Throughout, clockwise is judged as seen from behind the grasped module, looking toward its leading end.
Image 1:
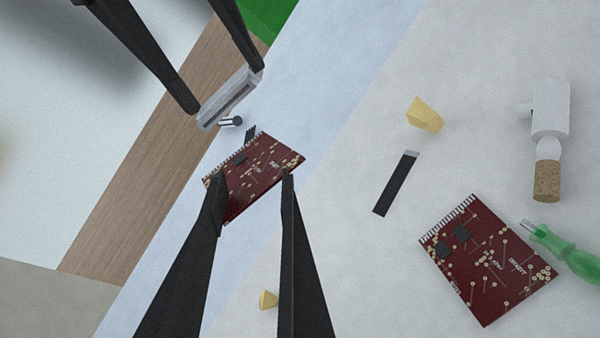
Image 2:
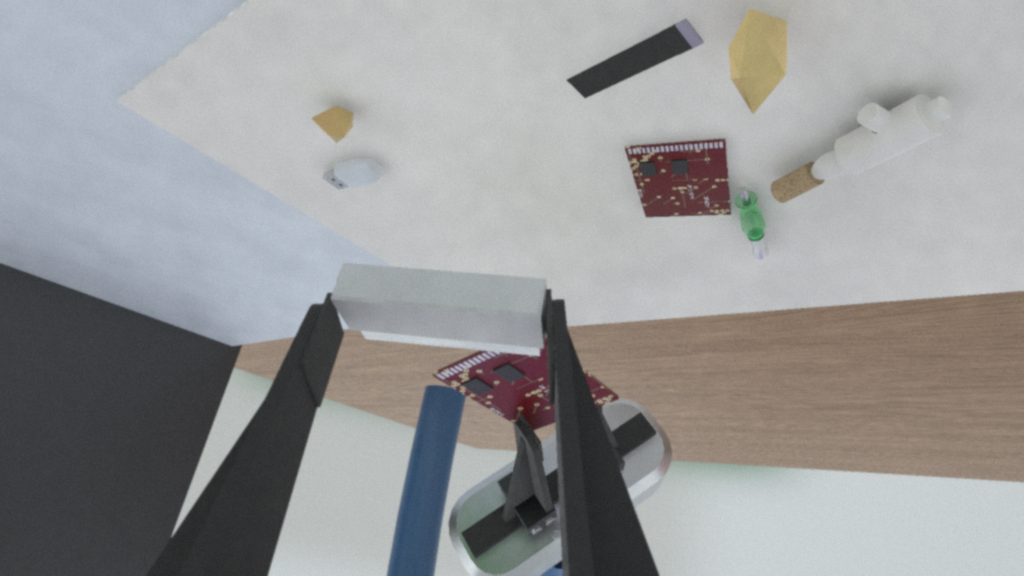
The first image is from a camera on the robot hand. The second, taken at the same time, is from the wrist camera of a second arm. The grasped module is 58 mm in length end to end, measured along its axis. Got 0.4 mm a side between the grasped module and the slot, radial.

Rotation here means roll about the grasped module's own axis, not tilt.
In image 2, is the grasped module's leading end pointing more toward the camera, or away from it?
Toward
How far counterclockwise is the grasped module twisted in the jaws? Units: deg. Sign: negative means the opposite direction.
32
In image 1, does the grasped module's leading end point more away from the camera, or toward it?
Away
